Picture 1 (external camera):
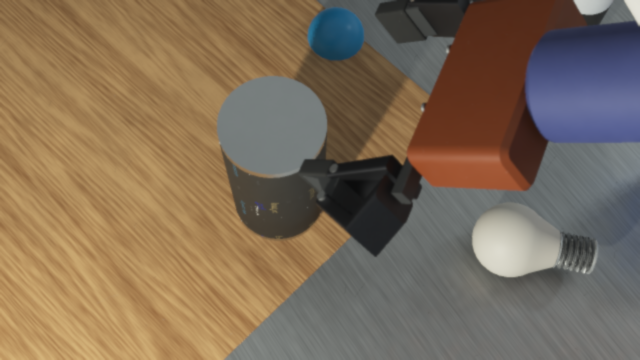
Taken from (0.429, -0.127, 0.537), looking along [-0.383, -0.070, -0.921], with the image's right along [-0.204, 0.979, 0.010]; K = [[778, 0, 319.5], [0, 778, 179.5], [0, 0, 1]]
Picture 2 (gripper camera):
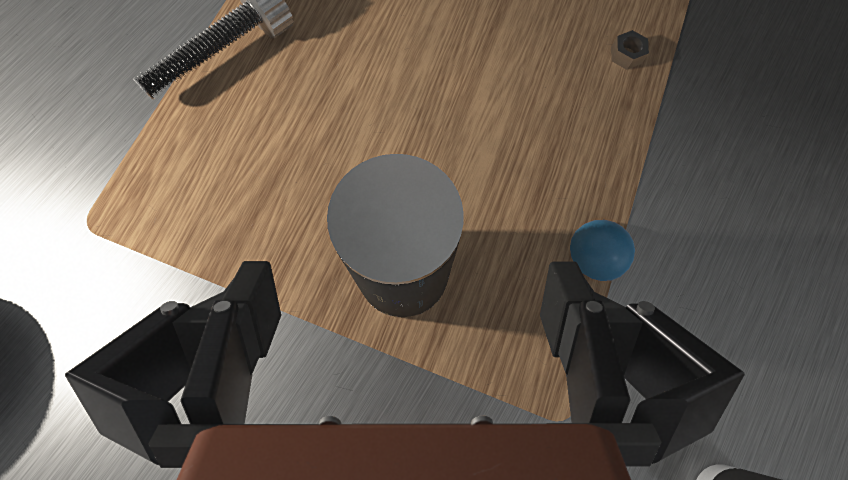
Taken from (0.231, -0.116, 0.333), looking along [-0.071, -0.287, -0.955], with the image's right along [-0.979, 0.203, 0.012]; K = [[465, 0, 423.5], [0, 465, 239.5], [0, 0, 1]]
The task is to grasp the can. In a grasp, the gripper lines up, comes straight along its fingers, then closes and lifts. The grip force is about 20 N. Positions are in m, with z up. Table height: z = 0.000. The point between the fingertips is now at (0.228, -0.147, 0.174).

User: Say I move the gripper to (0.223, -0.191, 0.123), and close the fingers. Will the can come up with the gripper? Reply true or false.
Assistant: true

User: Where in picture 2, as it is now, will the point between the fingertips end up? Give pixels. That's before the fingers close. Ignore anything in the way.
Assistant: (404, 218)
